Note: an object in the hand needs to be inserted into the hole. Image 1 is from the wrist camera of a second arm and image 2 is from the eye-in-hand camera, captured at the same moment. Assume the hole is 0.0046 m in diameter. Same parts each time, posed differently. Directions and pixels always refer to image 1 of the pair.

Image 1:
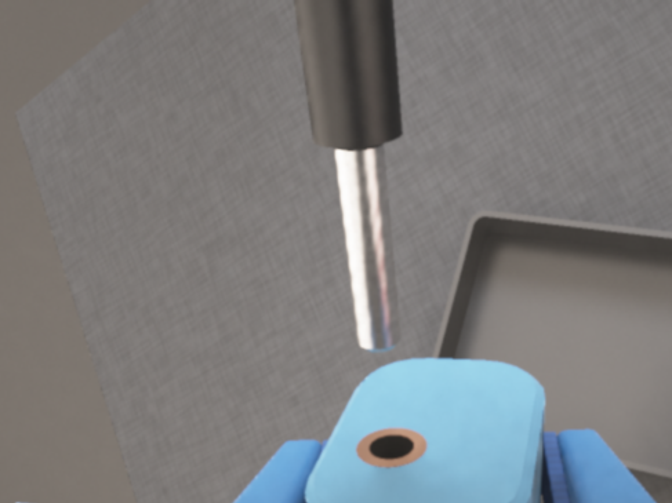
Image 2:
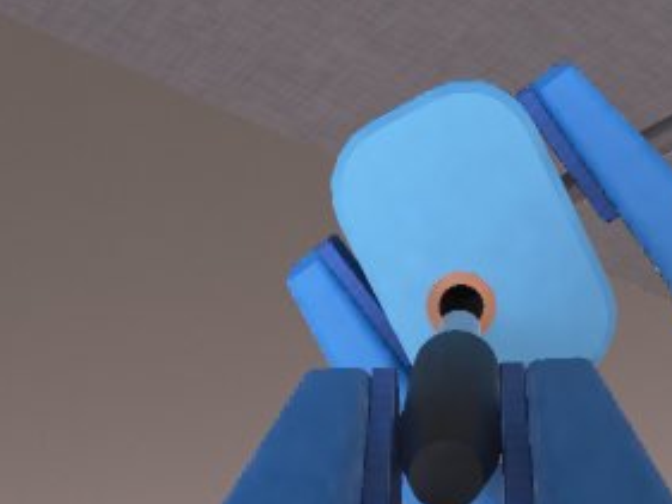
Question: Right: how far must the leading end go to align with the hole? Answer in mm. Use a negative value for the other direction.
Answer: 0.1

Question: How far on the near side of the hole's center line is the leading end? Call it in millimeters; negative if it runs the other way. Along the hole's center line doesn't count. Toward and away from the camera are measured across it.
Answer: 0.2

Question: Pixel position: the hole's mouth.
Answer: (391, 447)

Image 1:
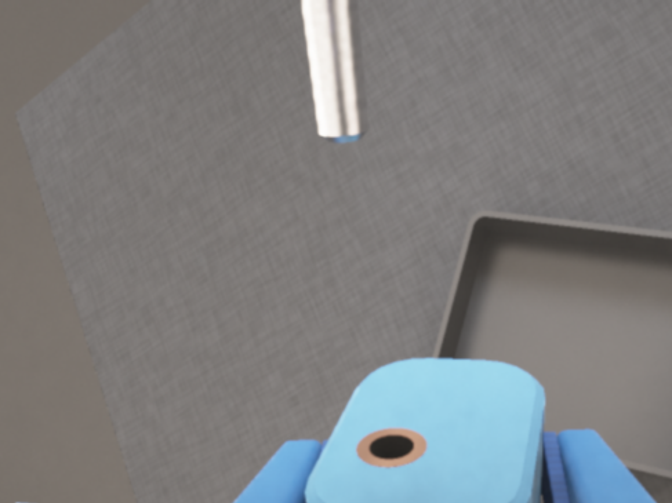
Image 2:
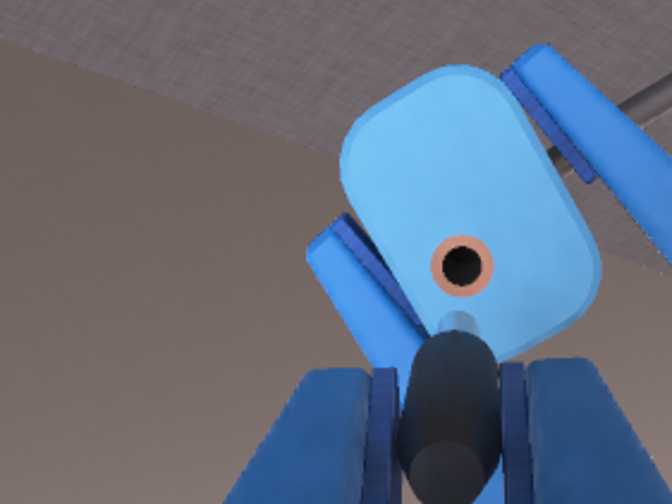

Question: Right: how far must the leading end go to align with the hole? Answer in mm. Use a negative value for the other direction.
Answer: 1.3

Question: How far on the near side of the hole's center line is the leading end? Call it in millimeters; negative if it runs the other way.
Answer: 1.1

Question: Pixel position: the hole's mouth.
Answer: (391, 447)

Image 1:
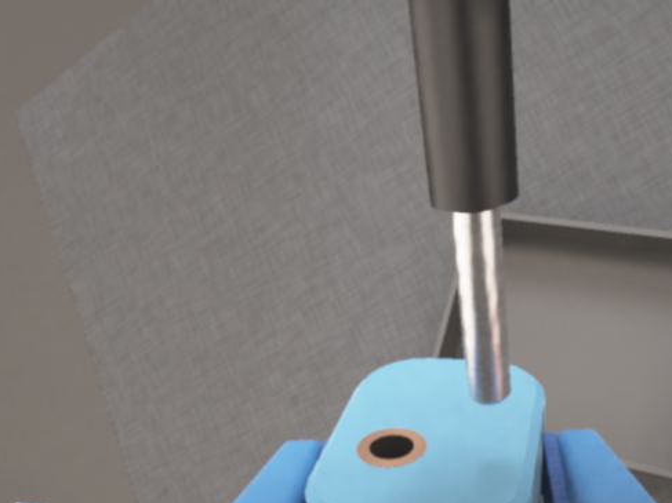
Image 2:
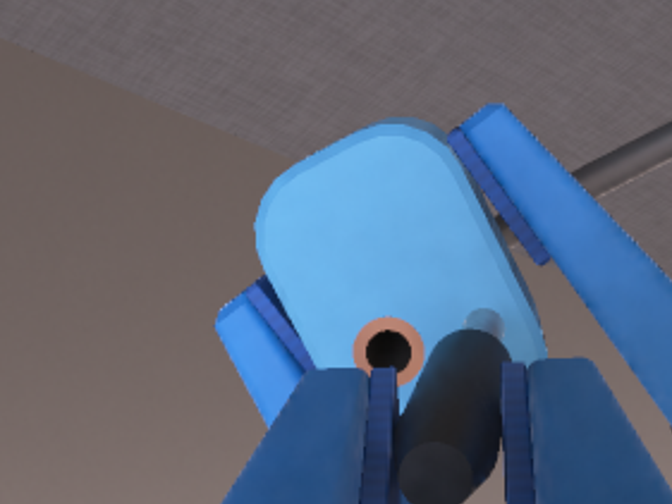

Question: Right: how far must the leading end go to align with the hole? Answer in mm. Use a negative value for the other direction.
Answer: -9.8

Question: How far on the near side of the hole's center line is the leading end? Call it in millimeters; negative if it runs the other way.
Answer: 2.9

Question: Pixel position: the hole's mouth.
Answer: (391, 447)

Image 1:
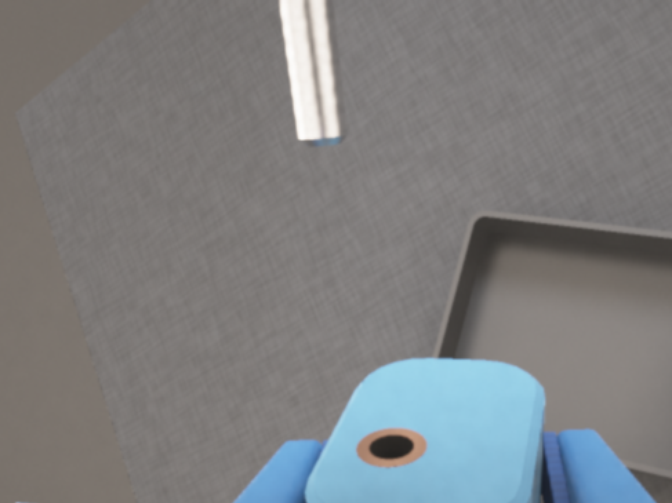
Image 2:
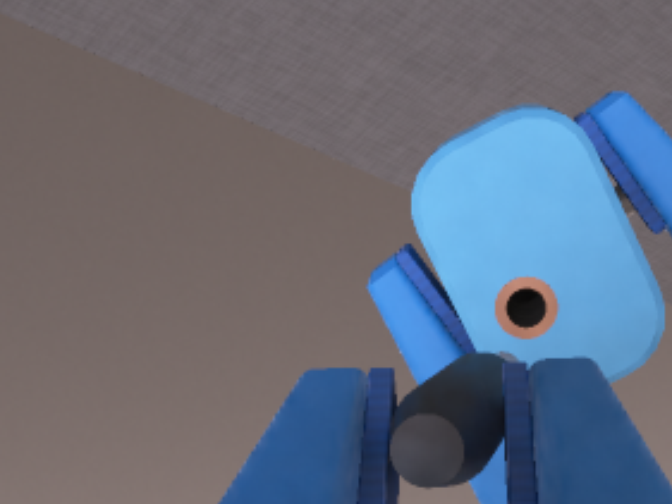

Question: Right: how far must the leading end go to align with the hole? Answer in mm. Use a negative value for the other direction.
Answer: 3.0

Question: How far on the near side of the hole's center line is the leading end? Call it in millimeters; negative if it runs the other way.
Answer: -1.1

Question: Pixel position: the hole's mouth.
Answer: (391, 447)
